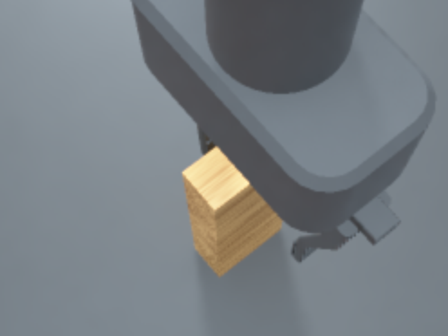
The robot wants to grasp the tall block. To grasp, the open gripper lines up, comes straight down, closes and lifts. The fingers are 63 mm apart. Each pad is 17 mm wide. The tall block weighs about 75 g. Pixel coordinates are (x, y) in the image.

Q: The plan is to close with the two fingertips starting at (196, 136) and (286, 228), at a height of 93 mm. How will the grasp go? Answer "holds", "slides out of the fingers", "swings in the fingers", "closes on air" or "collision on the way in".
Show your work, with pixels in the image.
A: Way in: clear.
The fingers overlap it by 21 mm from their tips.
Width at the pads: 23 mm
Once gripped, the pads press on it head-on.
Weight: about 75 g
Center of mass: (238, 205), 1 mm horizontally from the middle of where it's gripped
The pads can hold that.
Answer: holds
